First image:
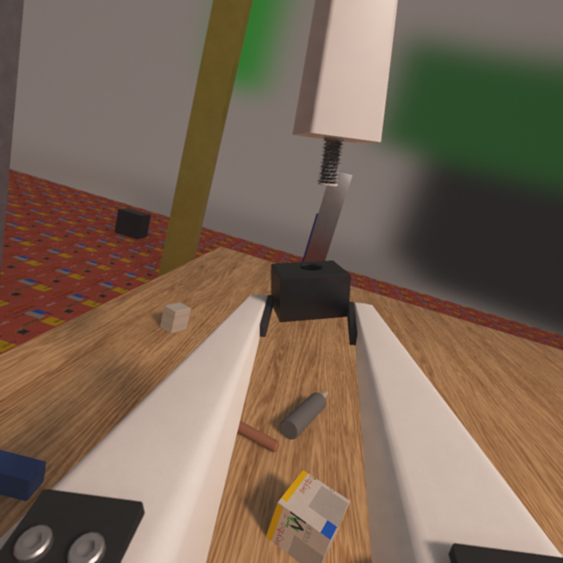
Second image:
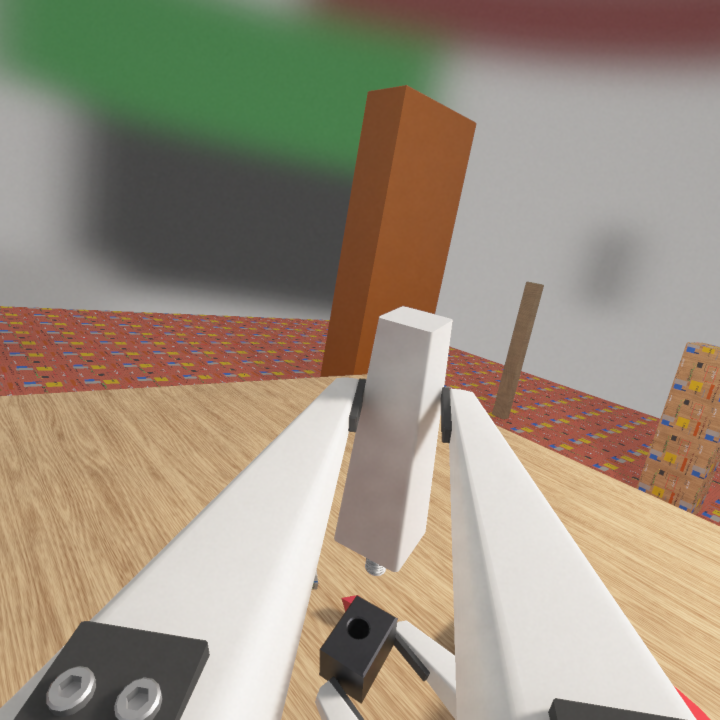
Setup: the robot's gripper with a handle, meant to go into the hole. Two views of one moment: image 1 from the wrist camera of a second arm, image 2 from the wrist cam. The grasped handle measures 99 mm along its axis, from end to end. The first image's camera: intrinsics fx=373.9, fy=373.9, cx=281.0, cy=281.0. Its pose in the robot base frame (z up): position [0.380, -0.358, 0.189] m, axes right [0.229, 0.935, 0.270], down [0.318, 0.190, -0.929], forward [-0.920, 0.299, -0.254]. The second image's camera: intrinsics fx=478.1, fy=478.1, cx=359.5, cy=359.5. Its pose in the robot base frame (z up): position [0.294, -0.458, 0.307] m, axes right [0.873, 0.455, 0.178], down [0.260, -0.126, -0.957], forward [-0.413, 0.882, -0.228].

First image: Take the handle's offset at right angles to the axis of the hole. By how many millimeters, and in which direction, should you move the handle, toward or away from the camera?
2 mm away from the camera
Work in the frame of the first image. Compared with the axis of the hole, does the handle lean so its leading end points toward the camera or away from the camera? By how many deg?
1° toward
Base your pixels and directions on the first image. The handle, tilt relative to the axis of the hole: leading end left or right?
left
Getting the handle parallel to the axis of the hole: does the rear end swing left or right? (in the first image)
left
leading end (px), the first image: (327, 185)
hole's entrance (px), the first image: (311, 266)
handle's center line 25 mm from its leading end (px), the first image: (337, 111)
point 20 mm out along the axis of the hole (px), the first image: (312, 217)
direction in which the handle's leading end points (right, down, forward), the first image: [-0.11, 0.94, 0.32]
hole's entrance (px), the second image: (358, 627)
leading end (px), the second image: (375, 568)
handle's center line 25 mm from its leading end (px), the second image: (383, 515)
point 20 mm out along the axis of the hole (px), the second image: (360, 594)
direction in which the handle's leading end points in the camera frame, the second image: [-0.11, 0.92, 0.38]
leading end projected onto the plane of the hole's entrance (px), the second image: (370, 622)
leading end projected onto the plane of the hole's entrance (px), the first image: (323, 268)
